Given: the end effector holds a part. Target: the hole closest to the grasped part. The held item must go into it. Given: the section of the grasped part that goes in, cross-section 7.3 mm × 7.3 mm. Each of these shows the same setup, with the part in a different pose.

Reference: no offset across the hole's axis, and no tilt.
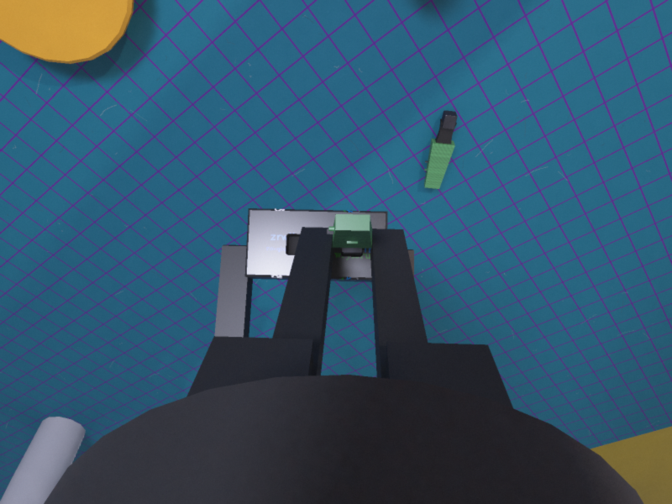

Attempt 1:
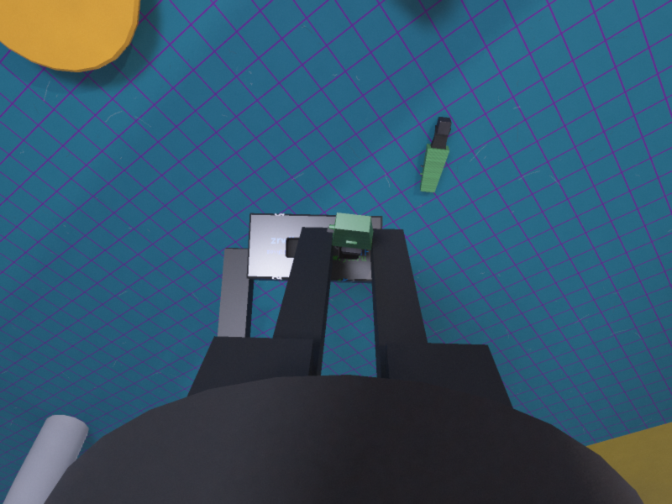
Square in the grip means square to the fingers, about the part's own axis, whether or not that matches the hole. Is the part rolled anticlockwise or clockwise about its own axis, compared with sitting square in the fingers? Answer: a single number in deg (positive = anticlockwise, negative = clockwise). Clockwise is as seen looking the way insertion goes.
-5
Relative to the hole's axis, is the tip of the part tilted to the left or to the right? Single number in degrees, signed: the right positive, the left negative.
0
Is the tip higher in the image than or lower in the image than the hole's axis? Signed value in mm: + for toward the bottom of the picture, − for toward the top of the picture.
-0.1
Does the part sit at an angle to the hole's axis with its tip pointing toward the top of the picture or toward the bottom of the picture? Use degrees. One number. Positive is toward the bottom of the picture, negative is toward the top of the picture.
0
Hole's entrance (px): x=348, y=248

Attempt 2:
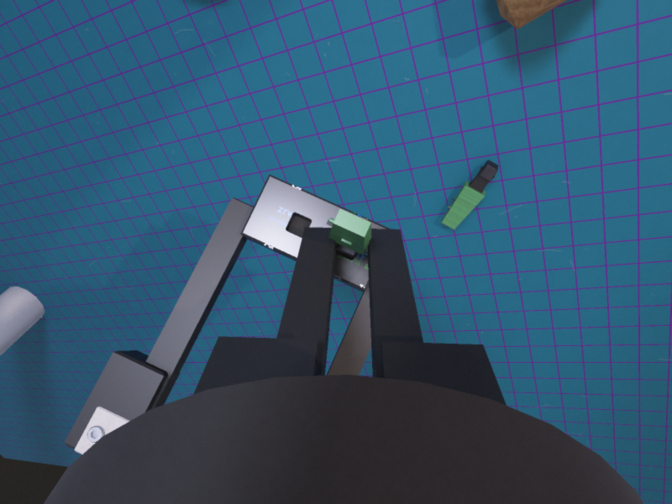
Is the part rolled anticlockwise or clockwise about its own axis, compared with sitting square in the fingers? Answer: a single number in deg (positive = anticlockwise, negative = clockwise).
-23
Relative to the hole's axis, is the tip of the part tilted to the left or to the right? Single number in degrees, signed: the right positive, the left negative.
0
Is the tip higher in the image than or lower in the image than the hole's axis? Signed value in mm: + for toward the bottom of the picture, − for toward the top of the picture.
0.0
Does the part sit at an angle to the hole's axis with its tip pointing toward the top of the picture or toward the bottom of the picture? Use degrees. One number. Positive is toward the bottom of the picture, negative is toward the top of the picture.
0
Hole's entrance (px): x=347, y=247
